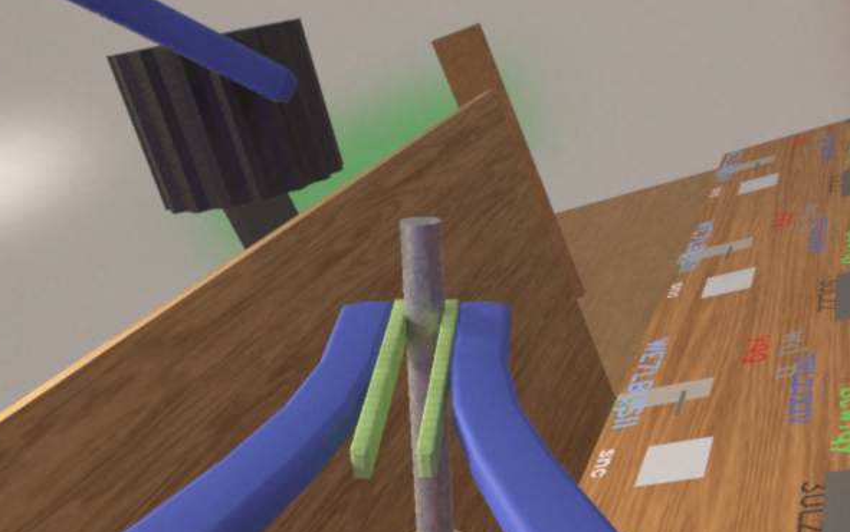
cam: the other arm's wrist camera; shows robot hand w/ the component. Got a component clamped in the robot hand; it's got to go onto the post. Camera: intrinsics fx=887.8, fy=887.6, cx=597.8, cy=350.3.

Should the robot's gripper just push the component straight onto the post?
No. Tilt the component's back end 12° to the right, pivoting on its leading end. Shift the component 23.0 mm to the right and 16.3 mm toward the viewer. Then push it straight on.
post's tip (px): (420,220)
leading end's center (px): (257,186)
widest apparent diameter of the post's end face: 41 px
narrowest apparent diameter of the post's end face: 8 px
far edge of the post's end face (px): (418,216)
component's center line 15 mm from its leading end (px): (223,86)
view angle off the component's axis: 81°
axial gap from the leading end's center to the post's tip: 3.0 mm
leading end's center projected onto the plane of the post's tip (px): (259,205)
